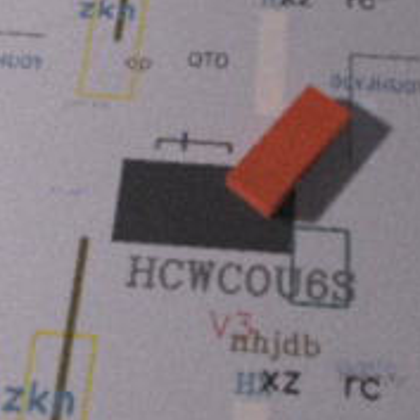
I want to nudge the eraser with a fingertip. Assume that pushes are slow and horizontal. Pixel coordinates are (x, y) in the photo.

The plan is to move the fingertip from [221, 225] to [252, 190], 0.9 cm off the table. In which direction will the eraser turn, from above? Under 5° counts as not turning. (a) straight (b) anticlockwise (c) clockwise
a
